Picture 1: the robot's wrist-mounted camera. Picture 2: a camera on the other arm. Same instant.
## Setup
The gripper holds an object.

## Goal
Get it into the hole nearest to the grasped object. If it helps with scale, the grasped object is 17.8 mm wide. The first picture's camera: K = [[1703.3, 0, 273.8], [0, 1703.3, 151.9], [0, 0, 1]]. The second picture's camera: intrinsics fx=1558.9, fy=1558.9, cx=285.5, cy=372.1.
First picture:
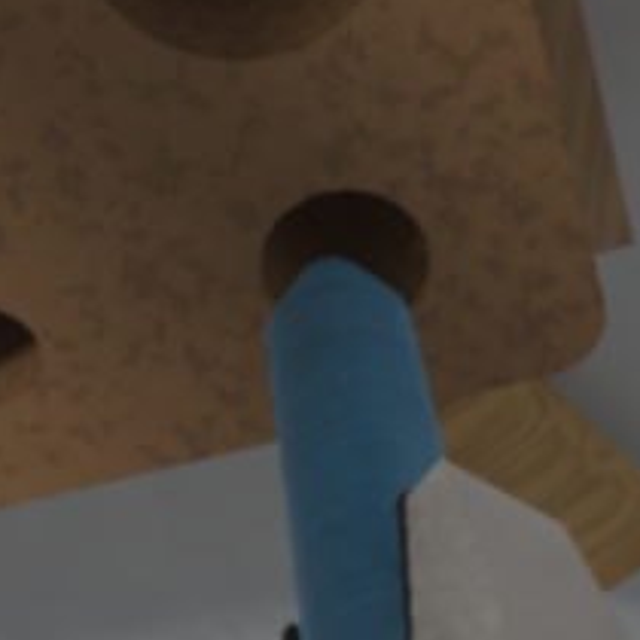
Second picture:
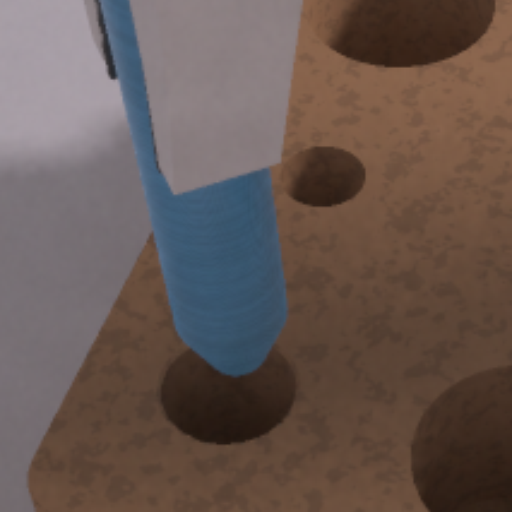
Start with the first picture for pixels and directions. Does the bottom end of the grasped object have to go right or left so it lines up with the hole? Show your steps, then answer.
Tip at [331, 289], hole at [345, 266]
Gap along the axis ≈ 7.4 mm
Pushed straight in, it lands at [329, 259]
Its miss has a component of 15.7 px left
Scale that way ≈ 7.6 px/mm
Offset = 15.7 / 7.6 = 2.1 mm
=> Right
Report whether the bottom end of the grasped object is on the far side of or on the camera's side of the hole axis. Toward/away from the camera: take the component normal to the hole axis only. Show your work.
The first picture: tip at [331, 289], hole at [345, 266]
The second picture: tip at [238, 352], hole at [228, 386]
Let g be the gap along the axis, d the offset away from the first picture's camera, and s the offset to the right in the first picture
s ≈ -2.1 mm
In the first picture it looks 2.8 mm out along the axis: 0.52 g + 0.85 d + 0.01 s = 2.8
In the second picture it looks 2.2 mm across the axis (right is positive): -0.8 d - 0.6 s = 2.2
Solving: g = 7.3 mm, d = -1.2 mm
=> Camera's side
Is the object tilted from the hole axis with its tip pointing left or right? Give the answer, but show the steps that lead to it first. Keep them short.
Tip at [331, 289]
50 mm back along its center line: [378, 550]
If it were straight, that would be at [349, 551]
The difference has a component of 29.2 px right
At about 9.84 px/mm, that's 29.2 / 9.84 = 3.0 mm
Its back end leans asin(3.0 / 50) = 3° that way, so its tip points left
=> Left
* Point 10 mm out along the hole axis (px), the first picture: [348, 307]
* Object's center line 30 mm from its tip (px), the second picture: [216, 230]
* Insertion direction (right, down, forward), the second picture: [0.05, 0.62, 0.78]
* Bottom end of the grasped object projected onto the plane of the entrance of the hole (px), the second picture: [241, 380]
